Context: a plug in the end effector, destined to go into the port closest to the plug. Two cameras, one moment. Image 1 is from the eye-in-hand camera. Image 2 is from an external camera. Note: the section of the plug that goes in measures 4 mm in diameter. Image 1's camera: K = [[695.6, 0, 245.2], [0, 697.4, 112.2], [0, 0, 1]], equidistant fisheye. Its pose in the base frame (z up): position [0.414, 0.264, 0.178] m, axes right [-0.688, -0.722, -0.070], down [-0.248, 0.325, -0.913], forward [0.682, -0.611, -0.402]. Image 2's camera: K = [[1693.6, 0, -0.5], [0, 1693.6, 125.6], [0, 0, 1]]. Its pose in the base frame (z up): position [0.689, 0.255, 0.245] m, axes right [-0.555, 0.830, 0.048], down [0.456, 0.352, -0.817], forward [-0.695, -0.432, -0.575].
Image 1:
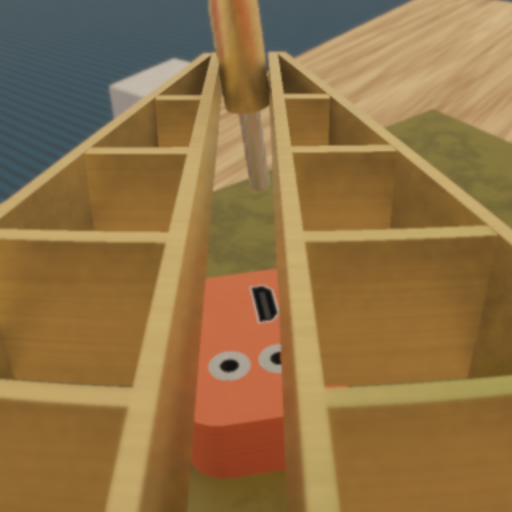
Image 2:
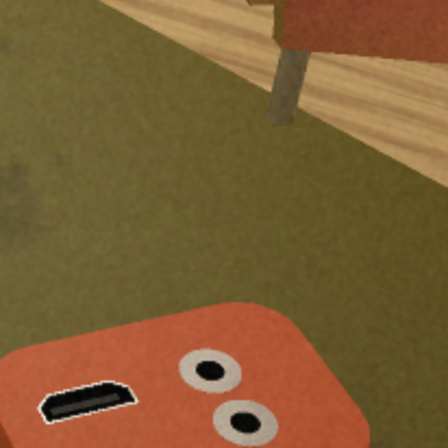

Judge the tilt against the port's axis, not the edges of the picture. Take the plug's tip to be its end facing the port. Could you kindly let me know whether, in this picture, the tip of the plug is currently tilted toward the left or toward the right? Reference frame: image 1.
The tip is tilted toward the right.

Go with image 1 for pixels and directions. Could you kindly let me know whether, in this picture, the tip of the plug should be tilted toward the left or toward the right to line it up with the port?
The tip should be tilted toward the left.

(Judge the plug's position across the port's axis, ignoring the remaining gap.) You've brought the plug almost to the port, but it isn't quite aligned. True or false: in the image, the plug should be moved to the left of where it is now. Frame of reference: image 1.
False

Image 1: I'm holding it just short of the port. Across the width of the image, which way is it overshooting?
To the left.

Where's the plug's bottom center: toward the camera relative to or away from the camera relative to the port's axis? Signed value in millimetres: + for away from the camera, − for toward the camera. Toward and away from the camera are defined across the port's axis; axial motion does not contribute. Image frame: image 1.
-3

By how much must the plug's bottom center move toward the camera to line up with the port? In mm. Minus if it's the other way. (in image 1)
-3

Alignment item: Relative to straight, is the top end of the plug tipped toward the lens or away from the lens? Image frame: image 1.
The top end is tipped 1.6° toward the lens.

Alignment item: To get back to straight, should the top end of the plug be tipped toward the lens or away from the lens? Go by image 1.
The top end should be tipped 1.6° away from the lens.
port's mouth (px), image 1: (279, 358)
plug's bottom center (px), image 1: (260, 187)
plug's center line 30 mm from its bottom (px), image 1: (238, 42)
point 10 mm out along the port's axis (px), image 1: (277, 327)
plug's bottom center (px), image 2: (278, 120)
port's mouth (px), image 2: (210, 370)
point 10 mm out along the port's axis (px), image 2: (218, 323)
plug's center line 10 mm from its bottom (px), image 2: (292, 63)
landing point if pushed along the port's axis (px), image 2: (234, 375)
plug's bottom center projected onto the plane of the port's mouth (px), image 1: (272, 368)
